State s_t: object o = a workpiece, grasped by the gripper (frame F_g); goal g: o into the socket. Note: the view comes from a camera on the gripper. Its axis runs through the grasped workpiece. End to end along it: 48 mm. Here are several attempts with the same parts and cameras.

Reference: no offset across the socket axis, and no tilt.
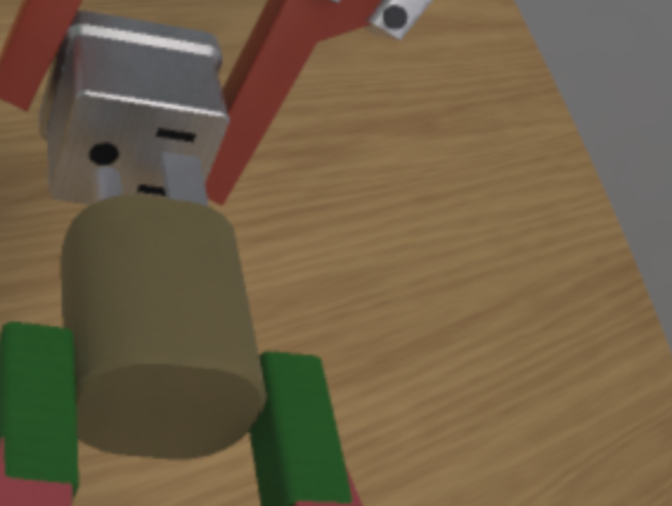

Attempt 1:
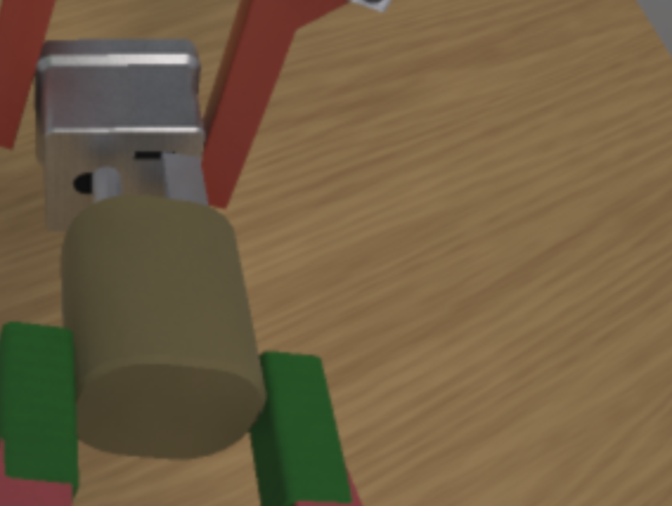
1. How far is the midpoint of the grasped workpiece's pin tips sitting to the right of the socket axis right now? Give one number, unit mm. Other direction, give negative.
3
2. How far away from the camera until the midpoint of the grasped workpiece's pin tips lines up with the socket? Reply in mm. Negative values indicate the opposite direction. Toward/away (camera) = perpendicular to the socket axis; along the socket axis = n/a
3
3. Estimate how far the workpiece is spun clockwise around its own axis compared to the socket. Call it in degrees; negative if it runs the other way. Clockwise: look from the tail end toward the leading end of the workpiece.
12

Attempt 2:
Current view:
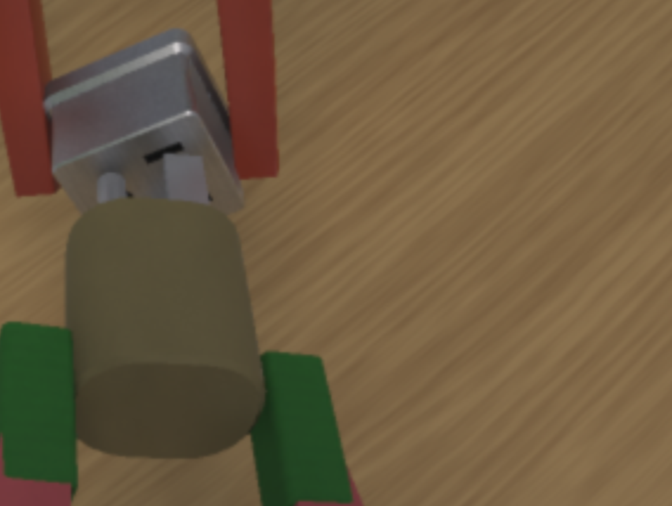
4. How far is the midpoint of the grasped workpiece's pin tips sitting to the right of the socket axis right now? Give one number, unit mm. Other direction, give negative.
-1
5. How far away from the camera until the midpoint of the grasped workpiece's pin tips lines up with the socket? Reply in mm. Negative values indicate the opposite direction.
2
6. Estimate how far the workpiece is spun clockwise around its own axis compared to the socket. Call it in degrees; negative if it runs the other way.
33

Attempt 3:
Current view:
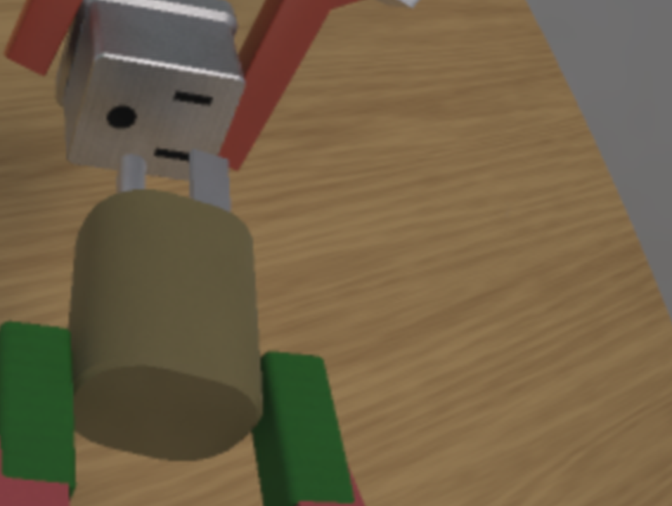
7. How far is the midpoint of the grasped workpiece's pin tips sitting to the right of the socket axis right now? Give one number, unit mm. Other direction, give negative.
0
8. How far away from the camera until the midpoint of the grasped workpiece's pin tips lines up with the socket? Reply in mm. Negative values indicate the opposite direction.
-2
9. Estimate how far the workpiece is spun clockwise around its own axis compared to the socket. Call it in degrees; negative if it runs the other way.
7

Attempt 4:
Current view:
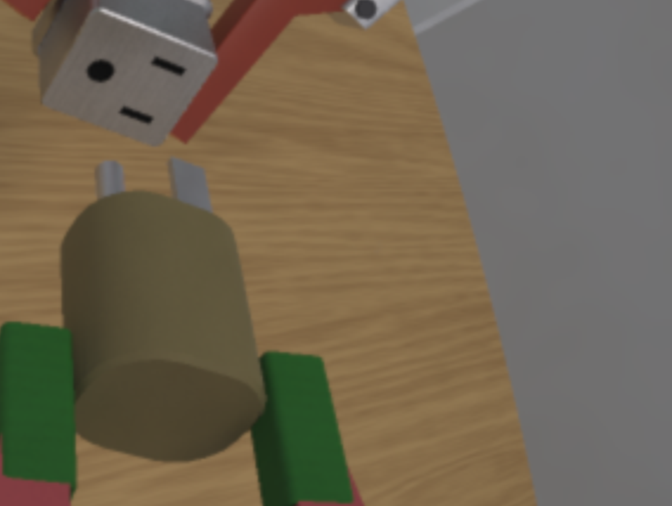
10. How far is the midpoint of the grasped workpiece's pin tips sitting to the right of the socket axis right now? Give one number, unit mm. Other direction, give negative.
0
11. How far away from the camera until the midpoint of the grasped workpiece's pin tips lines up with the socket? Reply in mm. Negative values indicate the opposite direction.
0
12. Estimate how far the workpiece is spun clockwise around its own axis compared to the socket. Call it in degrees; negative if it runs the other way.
0

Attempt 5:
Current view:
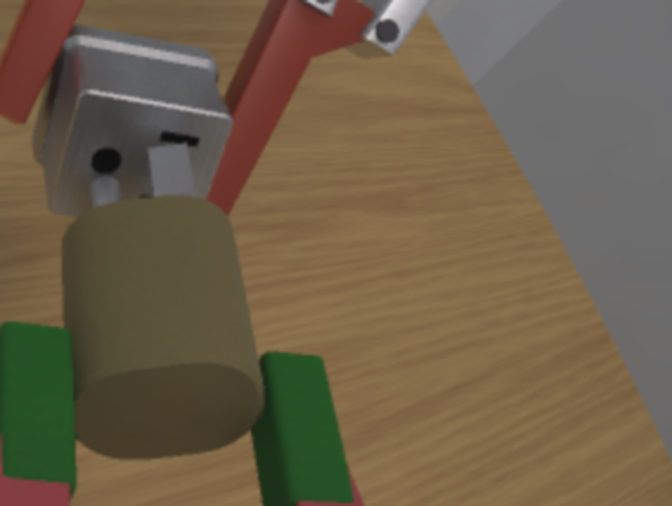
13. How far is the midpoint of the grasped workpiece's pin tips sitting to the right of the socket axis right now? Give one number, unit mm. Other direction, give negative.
-1
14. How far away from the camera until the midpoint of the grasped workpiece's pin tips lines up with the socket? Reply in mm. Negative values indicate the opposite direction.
-2
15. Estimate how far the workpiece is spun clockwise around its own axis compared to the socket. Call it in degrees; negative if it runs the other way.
-22

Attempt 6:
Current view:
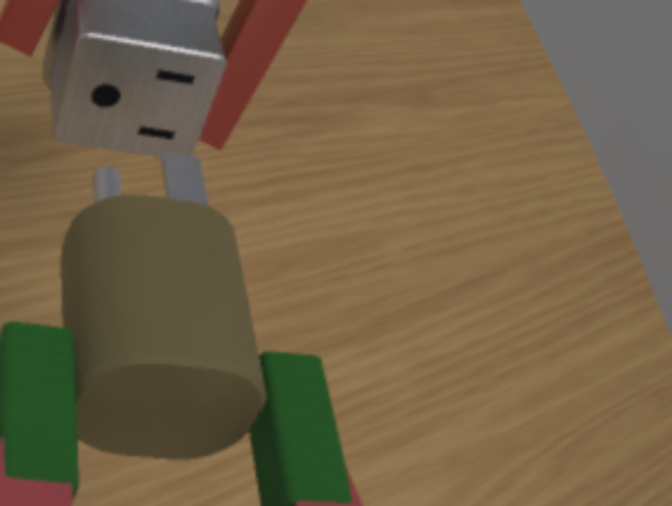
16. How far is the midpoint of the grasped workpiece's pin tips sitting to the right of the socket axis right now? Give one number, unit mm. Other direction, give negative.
-1
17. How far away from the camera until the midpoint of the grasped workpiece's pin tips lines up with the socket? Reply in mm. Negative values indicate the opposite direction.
-4
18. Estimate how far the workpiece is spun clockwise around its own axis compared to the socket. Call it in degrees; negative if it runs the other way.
0

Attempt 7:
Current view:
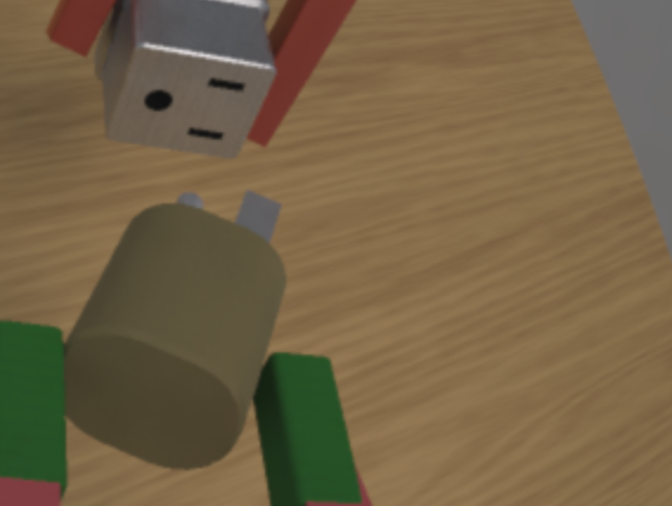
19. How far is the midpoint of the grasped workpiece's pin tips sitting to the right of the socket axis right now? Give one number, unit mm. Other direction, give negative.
3
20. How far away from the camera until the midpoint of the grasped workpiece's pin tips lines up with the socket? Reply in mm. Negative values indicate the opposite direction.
-4
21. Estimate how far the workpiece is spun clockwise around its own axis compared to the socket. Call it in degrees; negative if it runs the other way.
0
